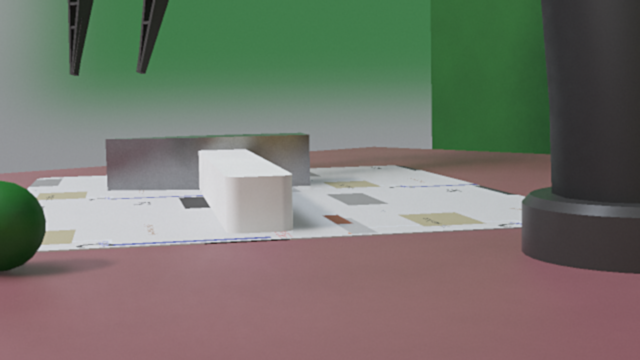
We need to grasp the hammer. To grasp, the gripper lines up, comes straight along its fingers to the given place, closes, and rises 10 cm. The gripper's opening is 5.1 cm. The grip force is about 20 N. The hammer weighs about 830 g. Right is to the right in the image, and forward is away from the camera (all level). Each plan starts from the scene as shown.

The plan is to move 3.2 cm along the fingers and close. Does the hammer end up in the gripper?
No

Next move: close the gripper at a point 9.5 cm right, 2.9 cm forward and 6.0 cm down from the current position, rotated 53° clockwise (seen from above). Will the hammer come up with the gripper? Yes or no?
No

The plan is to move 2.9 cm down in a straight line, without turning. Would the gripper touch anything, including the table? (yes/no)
no
